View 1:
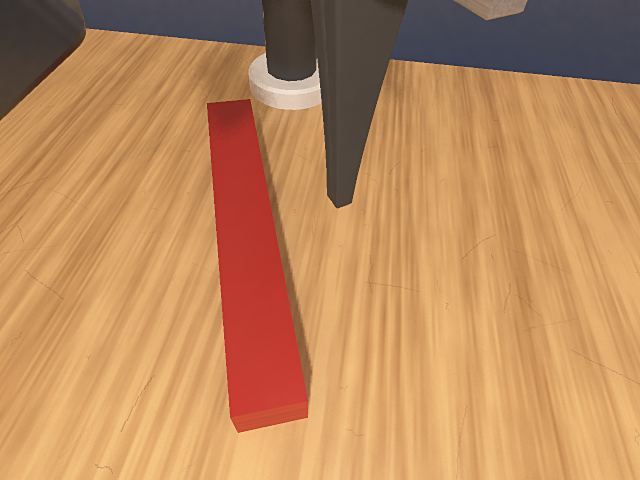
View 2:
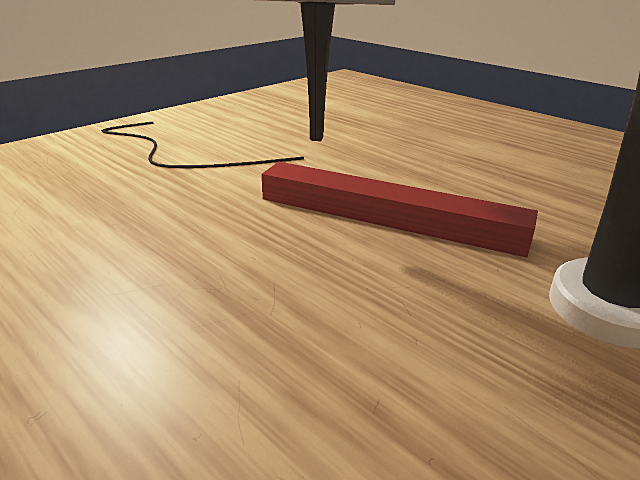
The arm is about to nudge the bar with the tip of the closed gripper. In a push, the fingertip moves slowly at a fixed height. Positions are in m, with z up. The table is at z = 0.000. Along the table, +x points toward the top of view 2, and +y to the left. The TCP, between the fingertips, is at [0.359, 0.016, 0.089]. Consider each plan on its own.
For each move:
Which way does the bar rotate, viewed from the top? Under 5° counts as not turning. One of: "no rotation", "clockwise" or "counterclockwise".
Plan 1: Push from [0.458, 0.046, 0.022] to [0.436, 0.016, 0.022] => no rotation
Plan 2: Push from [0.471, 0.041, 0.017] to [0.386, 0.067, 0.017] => counterclockwise
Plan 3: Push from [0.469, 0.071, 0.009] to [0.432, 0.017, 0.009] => no rotation
